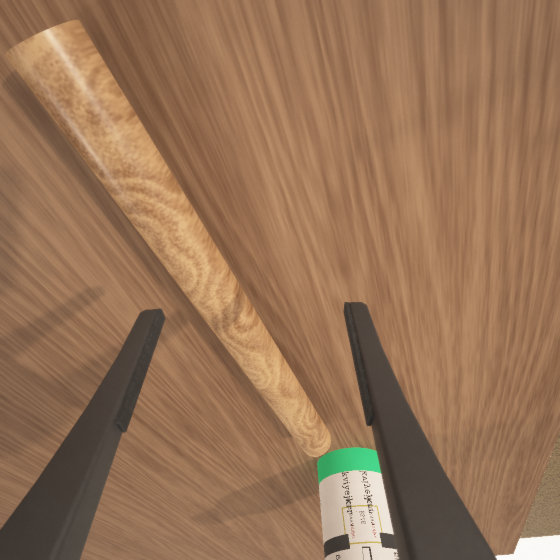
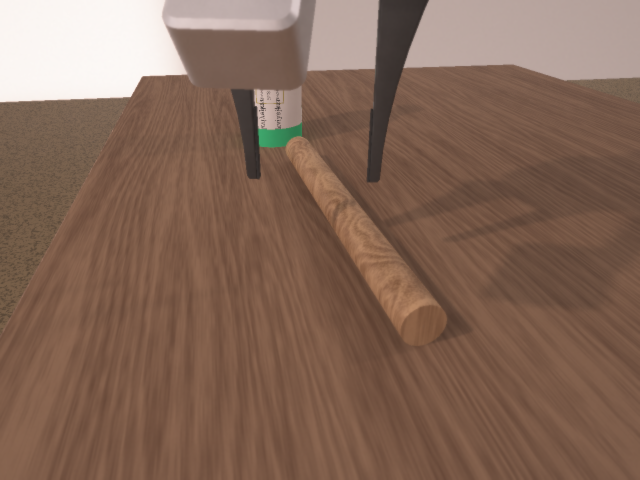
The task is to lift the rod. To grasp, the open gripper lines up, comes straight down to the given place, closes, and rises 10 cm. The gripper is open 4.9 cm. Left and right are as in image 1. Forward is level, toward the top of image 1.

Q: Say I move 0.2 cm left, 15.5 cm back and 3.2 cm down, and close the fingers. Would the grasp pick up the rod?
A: No
